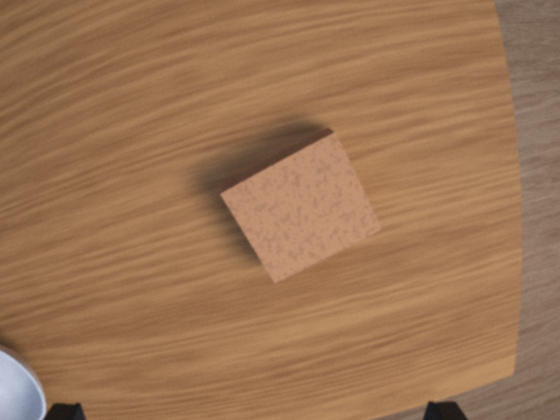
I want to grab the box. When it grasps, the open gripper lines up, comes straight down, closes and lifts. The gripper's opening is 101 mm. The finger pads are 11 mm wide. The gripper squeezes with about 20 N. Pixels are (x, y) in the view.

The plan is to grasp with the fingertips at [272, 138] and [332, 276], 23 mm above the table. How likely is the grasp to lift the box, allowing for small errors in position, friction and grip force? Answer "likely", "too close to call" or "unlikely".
likely
